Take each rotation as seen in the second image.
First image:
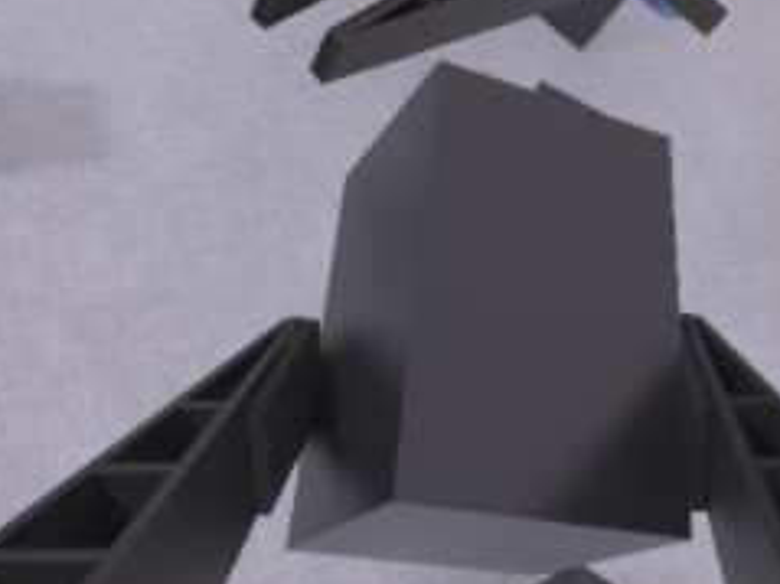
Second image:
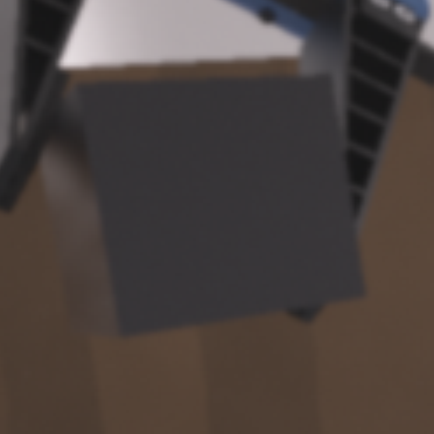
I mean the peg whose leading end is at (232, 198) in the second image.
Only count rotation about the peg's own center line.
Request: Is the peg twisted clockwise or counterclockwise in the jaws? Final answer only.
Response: counterclockwise
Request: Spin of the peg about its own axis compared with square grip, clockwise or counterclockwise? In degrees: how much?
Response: 30° counterclockwise
